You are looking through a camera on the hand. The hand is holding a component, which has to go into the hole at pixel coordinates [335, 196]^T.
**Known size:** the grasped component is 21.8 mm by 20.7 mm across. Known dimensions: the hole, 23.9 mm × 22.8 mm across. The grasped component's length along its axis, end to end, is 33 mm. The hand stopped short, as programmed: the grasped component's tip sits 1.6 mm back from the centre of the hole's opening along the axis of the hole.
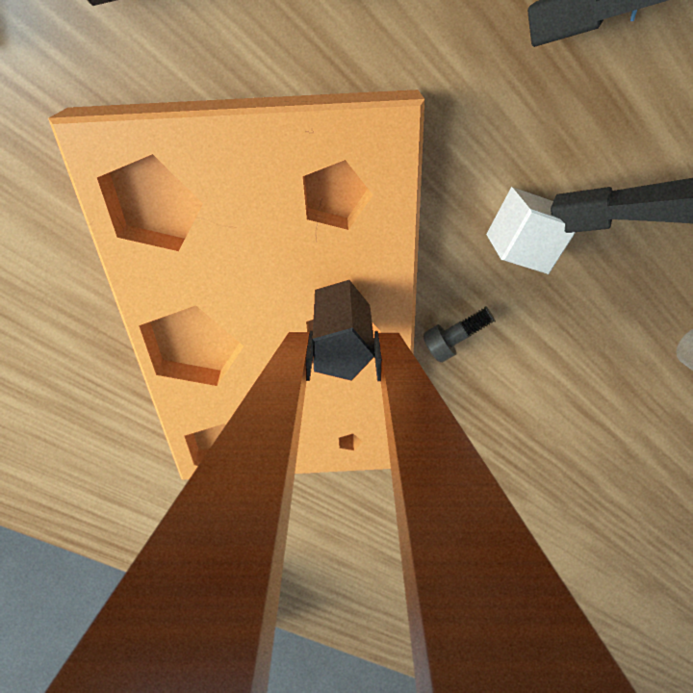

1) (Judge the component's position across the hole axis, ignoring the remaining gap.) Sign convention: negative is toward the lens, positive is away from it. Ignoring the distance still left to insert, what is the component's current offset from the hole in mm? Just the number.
41.0
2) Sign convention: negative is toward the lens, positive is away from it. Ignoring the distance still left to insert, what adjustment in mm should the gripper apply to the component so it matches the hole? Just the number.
-41.0
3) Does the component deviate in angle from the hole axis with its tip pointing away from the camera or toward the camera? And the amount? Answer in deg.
away, 1°
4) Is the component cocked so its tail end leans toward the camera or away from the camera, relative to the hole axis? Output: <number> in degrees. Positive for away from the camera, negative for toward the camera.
-1
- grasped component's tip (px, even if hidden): (339, 304)
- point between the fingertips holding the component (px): (343, 340)
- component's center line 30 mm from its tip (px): (341, 350)
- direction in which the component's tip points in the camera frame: [-0.03, -0.58, 0.81]
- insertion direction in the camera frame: [-0.03, -0.60, 0.80]
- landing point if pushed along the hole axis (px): (339, 302)
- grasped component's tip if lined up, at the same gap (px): (335, 198)
